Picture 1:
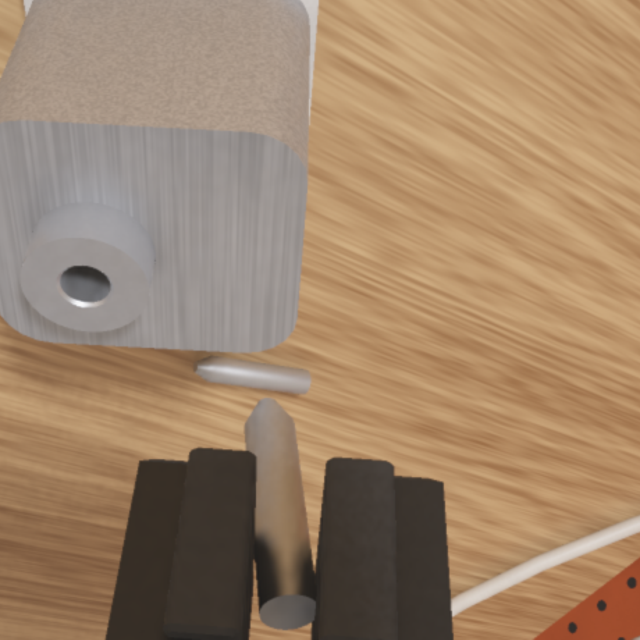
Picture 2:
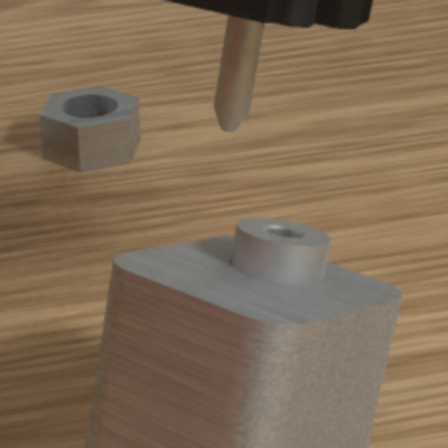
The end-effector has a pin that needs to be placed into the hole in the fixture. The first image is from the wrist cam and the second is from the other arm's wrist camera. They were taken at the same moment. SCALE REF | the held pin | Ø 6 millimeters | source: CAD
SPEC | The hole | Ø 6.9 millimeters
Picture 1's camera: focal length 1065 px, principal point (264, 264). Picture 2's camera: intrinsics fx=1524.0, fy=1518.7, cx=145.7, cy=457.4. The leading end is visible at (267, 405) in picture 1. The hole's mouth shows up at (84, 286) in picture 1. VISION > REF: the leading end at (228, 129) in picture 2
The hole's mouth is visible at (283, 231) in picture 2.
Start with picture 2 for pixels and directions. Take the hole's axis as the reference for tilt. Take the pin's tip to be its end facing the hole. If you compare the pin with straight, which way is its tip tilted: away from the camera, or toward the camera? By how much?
Away from the camera, 8 degrees

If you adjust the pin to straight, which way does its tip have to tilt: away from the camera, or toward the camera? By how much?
Toward the camera, 8 degrees

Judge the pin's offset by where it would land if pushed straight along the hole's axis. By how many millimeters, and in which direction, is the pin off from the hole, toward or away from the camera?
22.2 mm toward the camera
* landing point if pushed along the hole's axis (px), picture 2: (207, 250)
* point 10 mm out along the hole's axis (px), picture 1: (71, 339)
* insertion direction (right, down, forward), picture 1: [0.04, -0.67, 0.74]
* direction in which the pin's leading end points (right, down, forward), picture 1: [-0.07, -0.62, 0.78]
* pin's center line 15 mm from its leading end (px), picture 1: (277, 504)
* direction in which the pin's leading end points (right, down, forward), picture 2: [-0.13, 0.85, 0.51]
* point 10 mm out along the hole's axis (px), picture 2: (294, 178)
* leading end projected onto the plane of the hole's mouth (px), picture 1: (273, 286)

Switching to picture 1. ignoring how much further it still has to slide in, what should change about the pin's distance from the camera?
make it farther

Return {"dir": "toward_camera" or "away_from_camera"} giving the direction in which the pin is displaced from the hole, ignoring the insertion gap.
{"dir": "toward_camera"}
